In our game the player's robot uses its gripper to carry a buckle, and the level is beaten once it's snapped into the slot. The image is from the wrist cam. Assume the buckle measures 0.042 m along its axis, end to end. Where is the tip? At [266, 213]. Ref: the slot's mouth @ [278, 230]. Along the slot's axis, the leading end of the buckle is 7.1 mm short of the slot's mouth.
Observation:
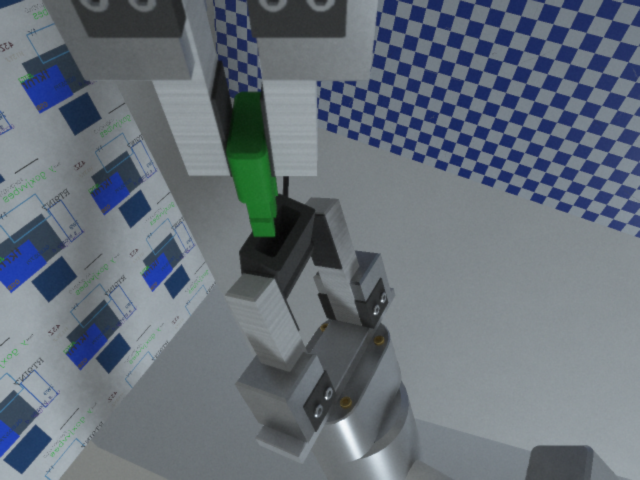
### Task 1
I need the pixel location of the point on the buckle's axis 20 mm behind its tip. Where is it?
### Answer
[259, 175]
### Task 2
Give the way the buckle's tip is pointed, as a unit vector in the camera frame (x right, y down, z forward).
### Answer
[0.01, 0.52, 0.85]
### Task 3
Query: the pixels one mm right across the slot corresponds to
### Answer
2.9
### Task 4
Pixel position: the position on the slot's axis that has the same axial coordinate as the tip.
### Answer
[278, 219]
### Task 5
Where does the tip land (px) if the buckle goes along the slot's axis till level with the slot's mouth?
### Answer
[266, 224]
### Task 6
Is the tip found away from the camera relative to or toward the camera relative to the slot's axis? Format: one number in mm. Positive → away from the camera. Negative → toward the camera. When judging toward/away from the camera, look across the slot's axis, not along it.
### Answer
+2
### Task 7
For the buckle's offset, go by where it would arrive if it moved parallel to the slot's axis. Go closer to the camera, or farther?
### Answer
Closer.
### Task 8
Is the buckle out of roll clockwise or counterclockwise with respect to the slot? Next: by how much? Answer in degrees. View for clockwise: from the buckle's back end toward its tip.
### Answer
24° counterclockwise
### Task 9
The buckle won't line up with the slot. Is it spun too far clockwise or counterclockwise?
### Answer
It's spun 24° too far counterclockwise.
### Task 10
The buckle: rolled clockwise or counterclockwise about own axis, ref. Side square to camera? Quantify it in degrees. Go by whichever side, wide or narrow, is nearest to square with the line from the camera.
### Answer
12° clockwise
